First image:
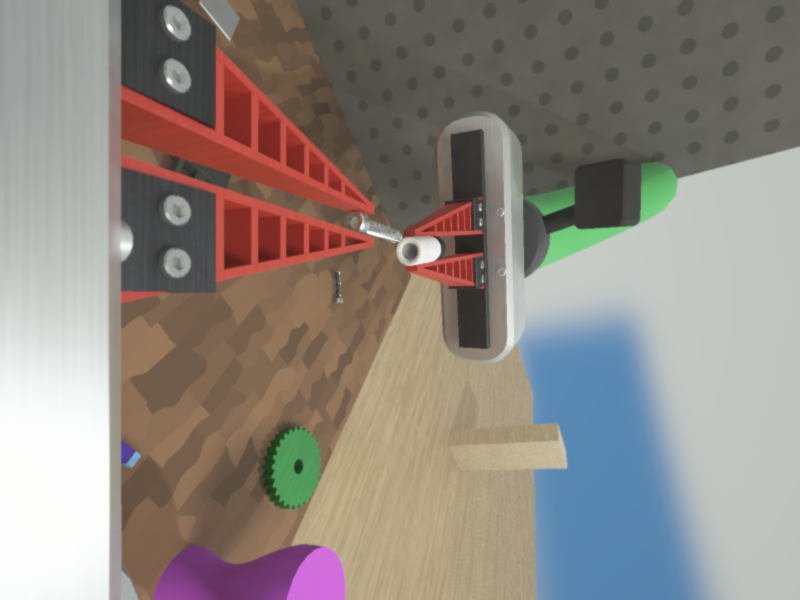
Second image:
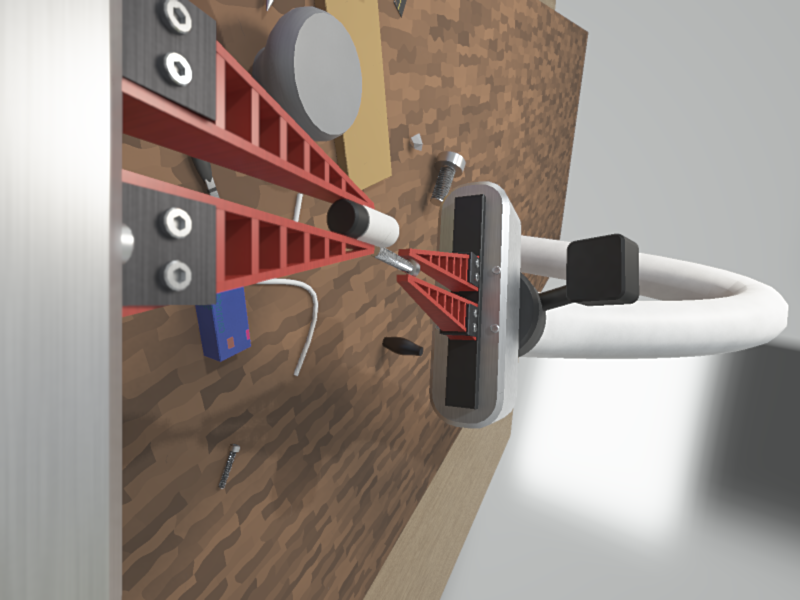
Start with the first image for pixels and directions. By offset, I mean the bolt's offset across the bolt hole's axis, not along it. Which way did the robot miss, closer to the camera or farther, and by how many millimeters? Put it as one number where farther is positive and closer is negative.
+4.3 mm
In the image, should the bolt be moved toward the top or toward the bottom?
Bottom
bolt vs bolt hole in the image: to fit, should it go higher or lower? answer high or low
low
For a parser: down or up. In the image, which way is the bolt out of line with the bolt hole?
up
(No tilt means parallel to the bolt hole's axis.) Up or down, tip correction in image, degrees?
Up 9°
